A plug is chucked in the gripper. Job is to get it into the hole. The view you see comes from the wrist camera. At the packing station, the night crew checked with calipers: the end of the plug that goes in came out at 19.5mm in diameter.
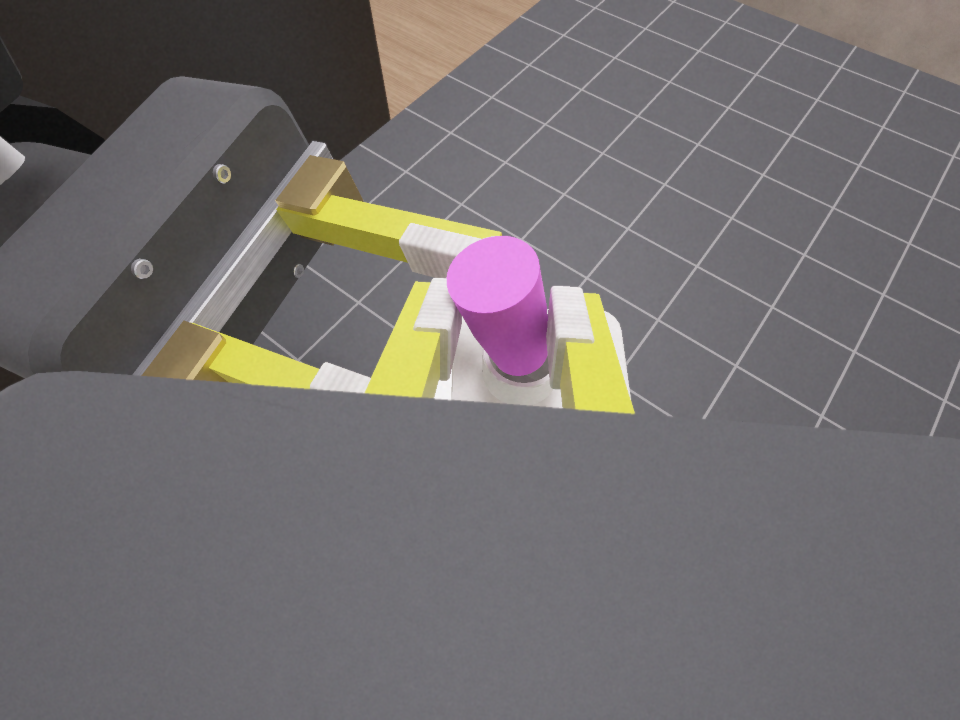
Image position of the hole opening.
(523, 351)

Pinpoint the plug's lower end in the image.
(520, 350)

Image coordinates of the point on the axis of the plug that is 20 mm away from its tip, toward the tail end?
(505, 310)

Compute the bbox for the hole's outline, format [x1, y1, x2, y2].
[488, 321, 557, 382]

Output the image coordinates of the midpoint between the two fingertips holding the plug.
(505, 306)

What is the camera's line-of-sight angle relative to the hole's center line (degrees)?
29

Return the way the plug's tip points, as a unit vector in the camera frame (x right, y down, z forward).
[0.24, 0.47, 0.85]

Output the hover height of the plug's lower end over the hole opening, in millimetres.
4.9

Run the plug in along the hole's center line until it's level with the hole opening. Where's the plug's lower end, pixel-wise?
(519, 359)

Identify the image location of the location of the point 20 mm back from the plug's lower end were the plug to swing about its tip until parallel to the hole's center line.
(526, 311)

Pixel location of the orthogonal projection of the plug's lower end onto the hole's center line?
(524, 342)

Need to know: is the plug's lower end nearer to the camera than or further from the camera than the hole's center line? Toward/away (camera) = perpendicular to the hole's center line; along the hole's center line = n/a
Nearer

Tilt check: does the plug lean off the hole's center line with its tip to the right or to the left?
Right
